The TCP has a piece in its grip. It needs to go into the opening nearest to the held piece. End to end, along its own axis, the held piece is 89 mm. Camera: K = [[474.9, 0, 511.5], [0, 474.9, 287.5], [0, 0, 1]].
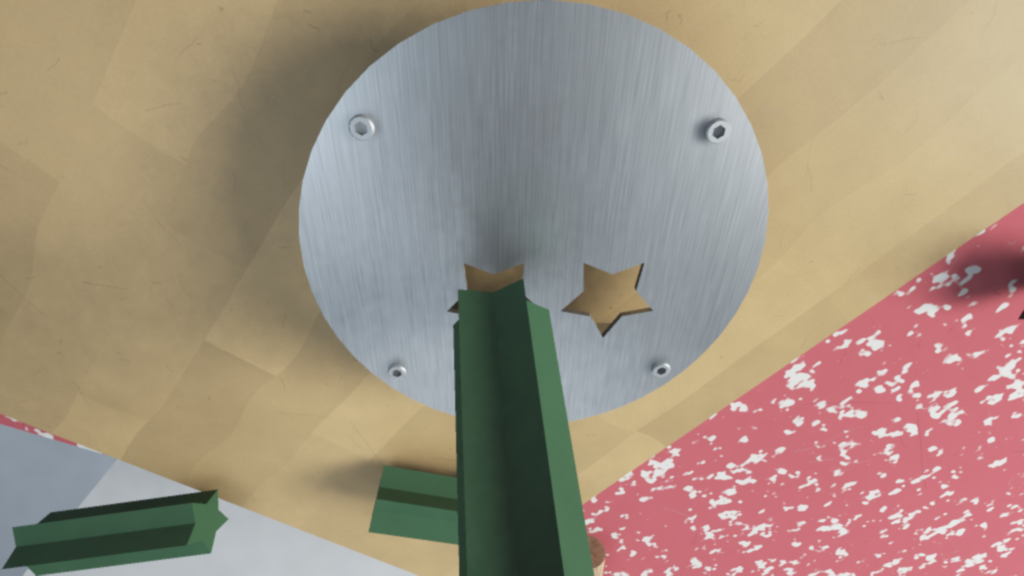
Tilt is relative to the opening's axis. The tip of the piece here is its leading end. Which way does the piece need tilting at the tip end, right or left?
Right

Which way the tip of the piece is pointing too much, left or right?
It points too much to the left.

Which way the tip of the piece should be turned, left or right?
It should be turned to the right.

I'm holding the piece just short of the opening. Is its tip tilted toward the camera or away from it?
Toward the camera.

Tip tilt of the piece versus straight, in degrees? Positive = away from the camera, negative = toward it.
-21°

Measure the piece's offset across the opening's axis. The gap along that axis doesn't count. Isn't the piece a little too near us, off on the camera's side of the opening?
Yes

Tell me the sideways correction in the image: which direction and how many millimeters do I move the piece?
Left, 1.2 mm

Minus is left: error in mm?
1.2 mm

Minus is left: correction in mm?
-1.2 mm

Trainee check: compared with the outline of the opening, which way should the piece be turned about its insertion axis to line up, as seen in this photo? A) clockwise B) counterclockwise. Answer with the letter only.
A

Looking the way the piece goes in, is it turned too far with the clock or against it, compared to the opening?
Against it
